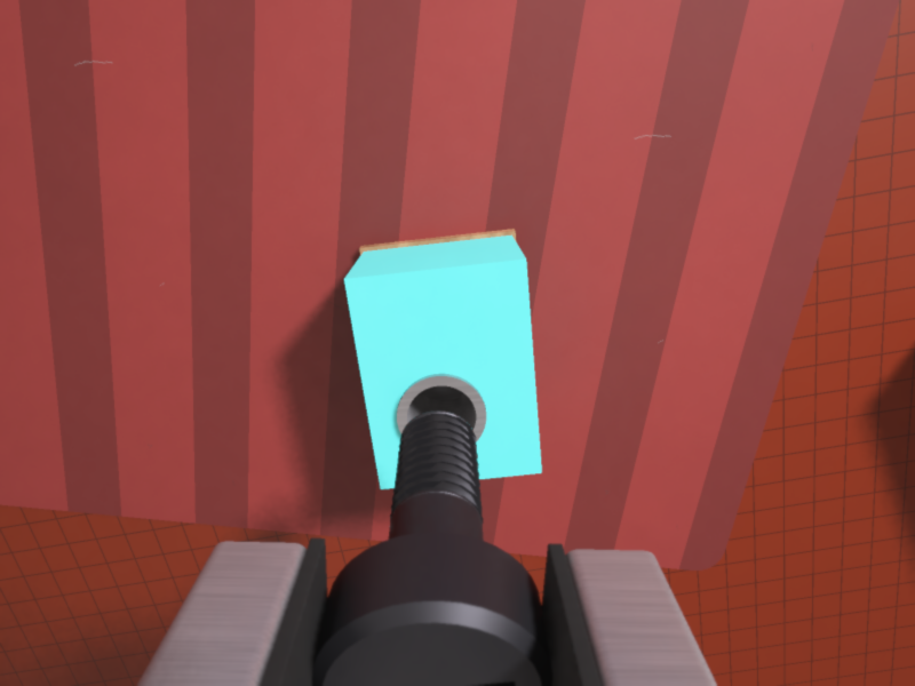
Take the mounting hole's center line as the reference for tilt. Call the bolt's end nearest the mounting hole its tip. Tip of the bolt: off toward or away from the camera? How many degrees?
Toward, 7°
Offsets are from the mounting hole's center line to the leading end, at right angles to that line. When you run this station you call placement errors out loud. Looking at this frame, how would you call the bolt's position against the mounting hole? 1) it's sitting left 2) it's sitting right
1
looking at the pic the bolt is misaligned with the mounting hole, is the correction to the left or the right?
to the right
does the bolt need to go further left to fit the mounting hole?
no
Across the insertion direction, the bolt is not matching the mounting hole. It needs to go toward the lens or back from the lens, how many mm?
Back from the lens, 9 mm.
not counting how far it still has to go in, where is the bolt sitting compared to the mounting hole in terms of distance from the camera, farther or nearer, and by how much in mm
nearer, 9 mm
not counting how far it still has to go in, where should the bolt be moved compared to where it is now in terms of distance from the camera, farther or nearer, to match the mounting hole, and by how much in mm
farther, 9 mm
